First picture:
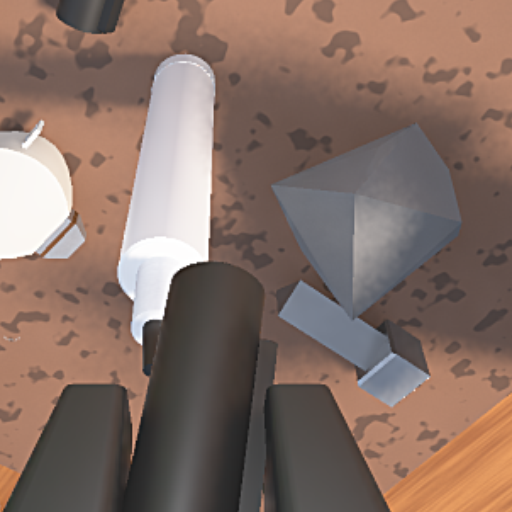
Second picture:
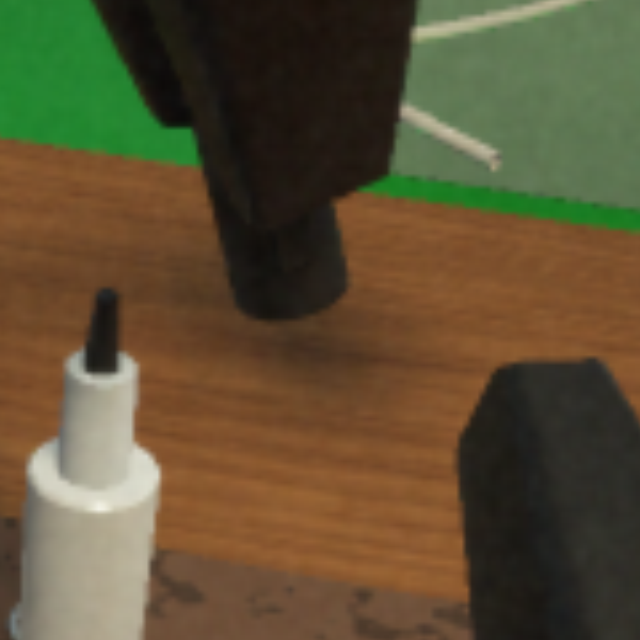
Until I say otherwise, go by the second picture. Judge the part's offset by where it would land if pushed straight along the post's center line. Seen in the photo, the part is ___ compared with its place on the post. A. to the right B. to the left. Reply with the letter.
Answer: A
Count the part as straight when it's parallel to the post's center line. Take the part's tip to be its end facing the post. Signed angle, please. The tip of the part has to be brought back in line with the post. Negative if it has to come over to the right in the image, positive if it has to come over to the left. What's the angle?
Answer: 18°
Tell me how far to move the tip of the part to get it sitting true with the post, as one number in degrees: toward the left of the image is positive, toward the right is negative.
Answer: 18°
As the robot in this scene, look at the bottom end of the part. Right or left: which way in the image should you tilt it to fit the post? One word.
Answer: left
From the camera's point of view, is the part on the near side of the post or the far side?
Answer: The near side.
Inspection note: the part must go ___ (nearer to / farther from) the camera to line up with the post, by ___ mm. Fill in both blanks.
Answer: Farther from, 0.8 mm
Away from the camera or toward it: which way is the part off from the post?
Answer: toward
